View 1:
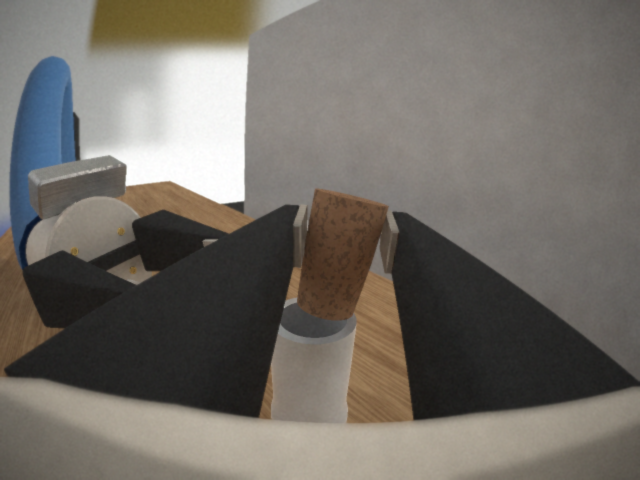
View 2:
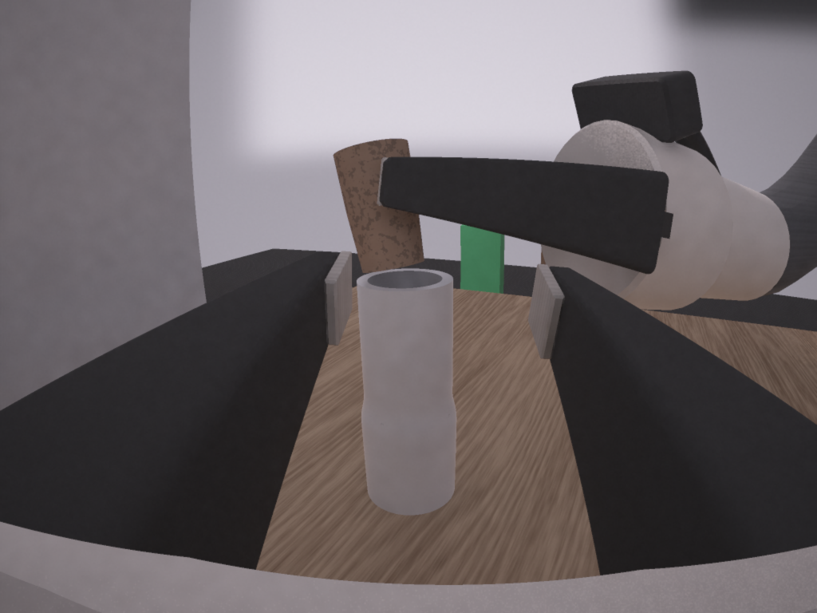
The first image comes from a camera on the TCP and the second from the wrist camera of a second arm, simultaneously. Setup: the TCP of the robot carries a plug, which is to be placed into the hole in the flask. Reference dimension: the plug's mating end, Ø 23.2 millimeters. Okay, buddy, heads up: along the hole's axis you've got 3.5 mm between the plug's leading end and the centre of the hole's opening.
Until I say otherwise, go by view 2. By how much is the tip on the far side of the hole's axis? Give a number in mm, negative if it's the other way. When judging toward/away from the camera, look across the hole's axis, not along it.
3.2
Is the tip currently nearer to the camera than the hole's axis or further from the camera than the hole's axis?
further
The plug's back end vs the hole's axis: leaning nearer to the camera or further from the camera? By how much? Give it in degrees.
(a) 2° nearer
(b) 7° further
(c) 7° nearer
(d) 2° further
b
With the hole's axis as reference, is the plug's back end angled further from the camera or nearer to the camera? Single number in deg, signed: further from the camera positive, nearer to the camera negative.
7
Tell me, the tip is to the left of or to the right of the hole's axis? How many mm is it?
left, 3.5 mm
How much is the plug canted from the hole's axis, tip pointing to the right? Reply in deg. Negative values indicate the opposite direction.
9
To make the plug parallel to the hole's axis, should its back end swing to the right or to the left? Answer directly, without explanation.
right
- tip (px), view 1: [325, 306]
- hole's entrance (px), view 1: [312, 317]
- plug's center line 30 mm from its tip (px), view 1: [345, 224]
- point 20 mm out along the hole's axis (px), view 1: [315, 265]
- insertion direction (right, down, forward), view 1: [-0.05, 0.95, 0.32]
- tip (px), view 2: [393, 266]
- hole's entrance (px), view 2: [404, 278]
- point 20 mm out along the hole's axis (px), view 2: [403, 216]
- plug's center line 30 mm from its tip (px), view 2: [375, 175]
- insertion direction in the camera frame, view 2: [0.03, 0.96, 0.29]
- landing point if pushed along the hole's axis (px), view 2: [393, 276]
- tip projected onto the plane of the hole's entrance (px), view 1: [324, 314]
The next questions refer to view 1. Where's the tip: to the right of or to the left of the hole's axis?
right
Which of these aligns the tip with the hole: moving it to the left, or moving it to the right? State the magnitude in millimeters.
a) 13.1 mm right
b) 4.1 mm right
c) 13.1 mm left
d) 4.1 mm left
d
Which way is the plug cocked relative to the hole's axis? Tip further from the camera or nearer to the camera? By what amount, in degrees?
nearer, 6°
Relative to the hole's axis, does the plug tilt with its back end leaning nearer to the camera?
no
